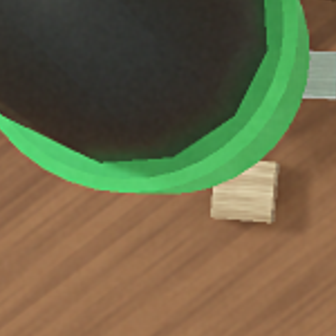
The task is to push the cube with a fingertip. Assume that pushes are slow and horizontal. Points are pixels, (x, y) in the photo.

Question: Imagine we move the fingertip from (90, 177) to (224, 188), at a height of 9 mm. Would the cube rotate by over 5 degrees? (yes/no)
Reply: no
